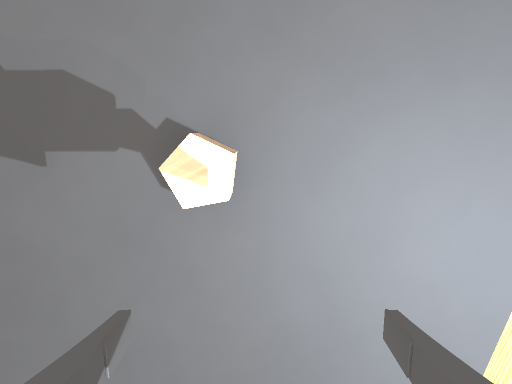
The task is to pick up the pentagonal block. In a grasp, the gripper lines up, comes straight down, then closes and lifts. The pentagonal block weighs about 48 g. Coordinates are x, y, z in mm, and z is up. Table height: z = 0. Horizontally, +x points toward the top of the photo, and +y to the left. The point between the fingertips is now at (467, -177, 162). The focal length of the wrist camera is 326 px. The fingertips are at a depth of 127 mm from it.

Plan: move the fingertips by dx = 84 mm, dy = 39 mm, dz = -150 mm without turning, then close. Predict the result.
The fingers miss it, and close on air.
